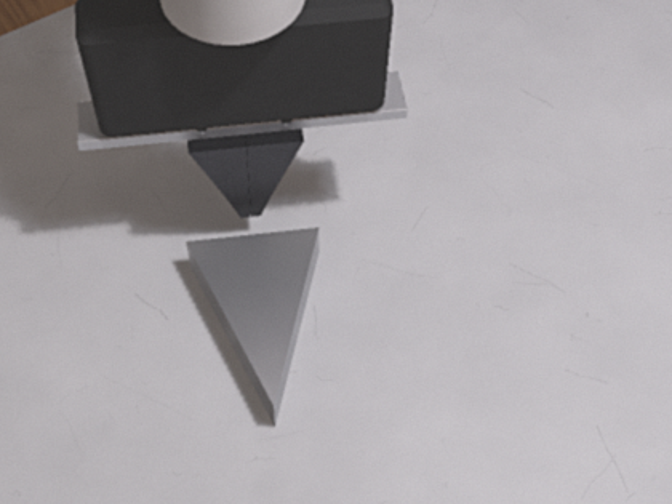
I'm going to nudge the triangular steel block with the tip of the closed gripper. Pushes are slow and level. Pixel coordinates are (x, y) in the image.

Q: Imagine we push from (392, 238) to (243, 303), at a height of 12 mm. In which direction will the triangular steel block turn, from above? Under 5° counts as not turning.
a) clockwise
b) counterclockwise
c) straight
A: b
